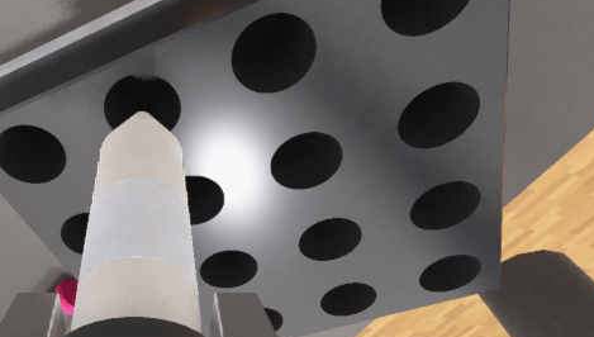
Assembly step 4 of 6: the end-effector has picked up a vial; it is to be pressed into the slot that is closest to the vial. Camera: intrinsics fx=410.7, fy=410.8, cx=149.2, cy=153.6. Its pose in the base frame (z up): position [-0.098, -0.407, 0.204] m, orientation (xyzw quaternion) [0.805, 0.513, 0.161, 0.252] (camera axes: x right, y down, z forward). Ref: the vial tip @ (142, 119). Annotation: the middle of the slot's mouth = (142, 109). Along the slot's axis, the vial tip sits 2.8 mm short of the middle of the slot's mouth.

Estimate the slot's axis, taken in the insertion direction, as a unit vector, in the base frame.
[0.00, 0.00, -1.00]
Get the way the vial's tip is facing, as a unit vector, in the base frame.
[-0.02, 0.01, -1.00]
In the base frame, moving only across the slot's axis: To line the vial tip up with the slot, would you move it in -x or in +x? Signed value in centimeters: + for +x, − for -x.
-0.2
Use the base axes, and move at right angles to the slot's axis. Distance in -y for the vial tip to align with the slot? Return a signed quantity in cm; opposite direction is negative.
-0.1
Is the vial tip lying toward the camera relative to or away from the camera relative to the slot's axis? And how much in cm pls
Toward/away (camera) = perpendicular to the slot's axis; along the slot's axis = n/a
away, 0.3 cm
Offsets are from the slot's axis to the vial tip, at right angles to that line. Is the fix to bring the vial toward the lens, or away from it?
Toward the lens, 3 mm.
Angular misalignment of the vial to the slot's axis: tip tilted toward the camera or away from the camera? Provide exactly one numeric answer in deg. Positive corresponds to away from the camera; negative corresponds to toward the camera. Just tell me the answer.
-1
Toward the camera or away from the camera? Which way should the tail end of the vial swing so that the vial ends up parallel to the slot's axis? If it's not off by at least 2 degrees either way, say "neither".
neither
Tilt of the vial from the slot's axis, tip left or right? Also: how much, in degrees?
0 degrees
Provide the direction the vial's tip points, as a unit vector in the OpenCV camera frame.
[0.00, -0.58, 0.81]
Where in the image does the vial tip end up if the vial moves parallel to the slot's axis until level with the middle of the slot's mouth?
(142, 115)
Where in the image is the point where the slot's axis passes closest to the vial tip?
(142, 113)
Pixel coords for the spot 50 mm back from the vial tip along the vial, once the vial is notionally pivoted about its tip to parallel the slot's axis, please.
(139, 207)
